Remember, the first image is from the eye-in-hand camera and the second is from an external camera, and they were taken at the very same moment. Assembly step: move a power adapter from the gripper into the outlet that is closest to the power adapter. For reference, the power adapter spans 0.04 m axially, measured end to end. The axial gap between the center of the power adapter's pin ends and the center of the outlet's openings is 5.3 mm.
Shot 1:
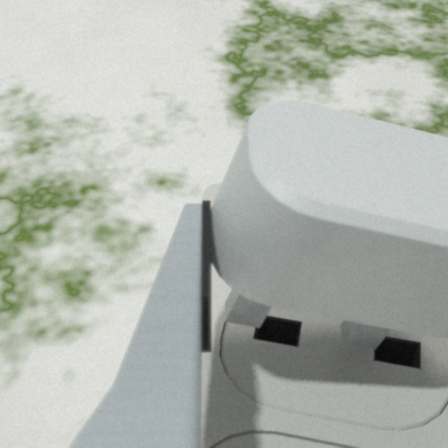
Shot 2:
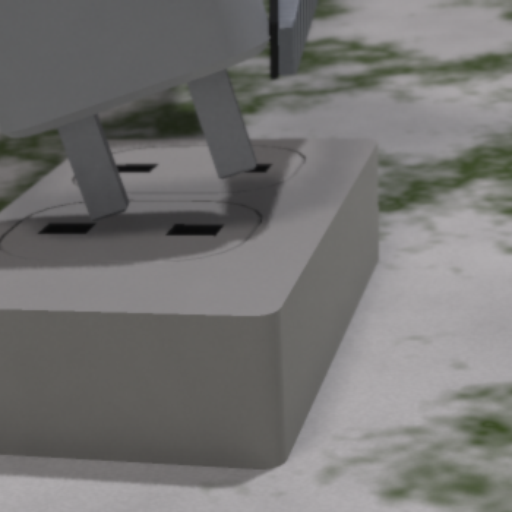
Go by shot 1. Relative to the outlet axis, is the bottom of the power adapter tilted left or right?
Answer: Left

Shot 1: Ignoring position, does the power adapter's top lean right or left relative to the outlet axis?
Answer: Right

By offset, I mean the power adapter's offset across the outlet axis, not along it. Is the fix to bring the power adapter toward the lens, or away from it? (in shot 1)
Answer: Away from the lens, 3 mm.

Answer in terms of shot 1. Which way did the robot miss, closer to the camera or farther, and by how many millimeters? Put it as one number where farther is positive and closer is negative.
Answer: -3 mm

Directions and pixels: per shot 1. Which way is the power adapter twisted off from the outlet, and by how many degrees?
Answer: Counterclockwise, 12°

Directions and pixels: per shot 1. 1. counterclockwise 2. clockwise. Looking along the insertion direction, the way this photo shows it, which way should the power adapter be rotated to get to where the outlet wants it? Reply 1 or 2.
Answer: 2

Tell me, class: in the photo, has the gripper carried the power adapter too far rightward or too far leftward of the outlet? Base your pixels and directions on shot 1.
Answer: It has carried it too far leftward.

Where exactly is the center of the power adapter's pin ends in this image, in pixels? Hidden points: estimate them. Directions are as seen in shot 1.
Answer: (299, 328)

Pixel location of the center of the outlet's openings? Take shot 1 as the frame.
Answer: (337, 340)

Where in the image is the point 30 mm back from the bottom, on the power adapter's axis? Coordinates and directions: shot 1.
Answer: (373, 215)

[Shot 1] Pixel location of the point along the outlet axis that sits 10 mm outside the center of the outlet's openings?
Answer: (344, 305)

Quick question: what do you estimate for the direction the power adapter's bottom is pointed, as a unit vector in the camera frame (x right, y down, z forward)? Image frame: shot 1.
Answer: [-0.29, 0.67, 0.69]

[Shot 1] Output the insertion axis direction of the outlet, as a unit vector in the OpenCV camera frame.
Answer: [-0.02, 0.73, 0.68]

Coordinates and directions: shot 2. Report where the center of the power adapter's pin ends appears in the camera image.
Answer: (174, 193)

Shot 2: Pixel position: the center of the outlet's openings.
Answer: (130, 229)

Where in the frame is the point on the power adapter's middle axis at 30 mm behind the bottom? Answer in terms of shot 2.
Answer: (111, 13)

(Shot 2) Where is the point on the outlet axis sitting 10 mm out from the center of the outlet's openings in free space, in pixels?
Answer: (125, 169)

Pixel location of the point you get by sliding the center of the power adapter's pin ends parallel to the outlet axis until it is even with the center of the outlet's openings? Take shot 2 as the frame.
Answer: (176, 224)

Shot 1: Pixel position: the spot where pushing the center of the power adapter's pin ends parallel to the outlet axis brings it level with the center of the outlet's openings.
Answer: (296, 346)

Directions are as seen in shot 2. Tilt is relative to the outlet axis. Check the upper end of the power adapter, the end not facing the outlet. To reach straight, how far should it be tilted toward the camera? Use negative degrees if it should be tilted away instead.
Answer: 4°

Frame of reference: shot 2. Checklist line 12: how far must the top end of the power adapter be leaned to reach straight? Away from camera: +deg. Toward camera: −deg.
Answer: -4°
